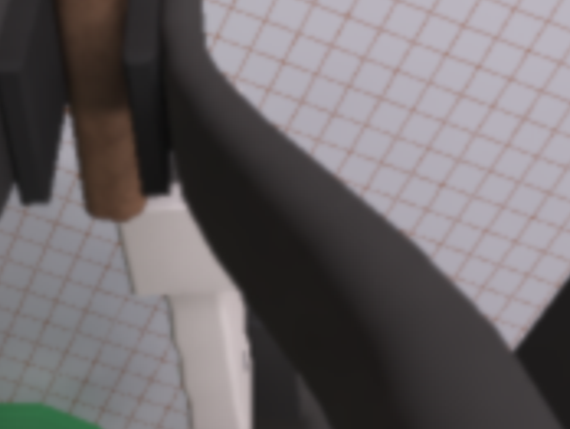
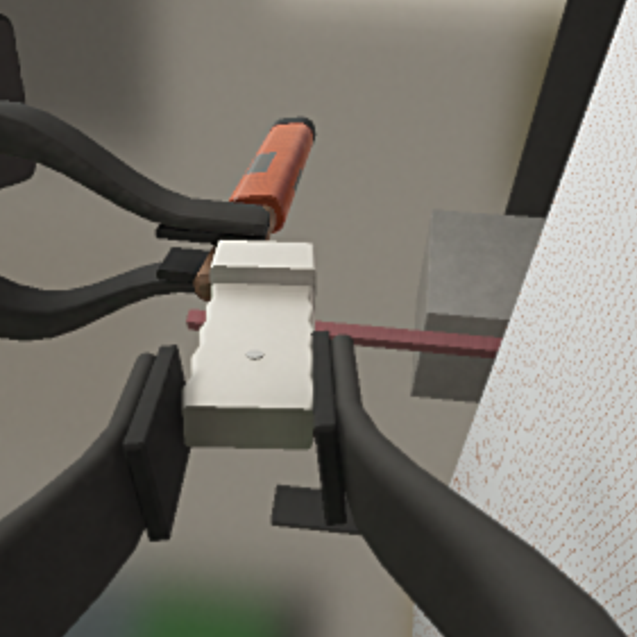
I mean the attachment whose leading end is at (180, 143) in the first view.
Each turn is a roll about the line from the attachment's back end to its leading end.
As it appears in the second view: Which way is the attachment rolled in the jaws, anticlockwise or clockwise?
Clockwise

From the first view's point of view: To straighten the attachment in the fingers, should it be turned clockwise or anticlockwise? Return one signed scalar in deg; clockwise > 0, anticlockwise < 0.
8

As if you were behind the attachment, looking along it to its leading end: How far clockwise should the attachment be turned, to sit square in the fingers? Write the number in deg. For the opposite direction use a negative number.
-8

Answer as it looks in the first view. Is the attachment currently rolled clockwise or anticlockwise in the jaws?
Anticlockwise
